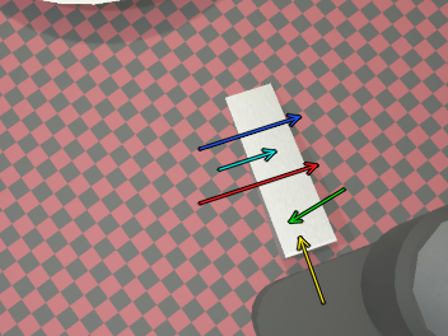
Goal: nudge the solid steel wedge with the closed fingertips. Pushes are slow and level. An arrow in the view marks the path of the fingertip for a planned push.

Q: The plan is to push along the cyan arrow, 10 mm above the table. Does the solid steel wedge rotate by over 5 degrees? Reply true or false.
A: true
